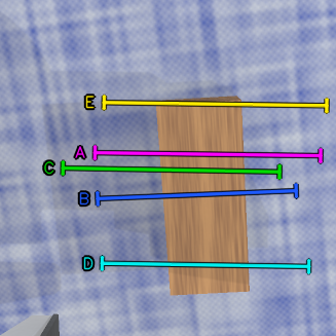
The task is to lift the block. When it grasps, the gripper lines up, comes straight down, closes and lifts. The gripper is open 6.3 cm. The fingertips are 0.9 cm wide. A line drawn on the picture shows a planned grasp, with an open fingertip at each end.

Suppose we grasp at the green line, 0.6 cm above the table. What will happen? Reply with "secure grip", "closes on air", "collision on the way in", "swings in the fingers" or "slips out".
secure grip
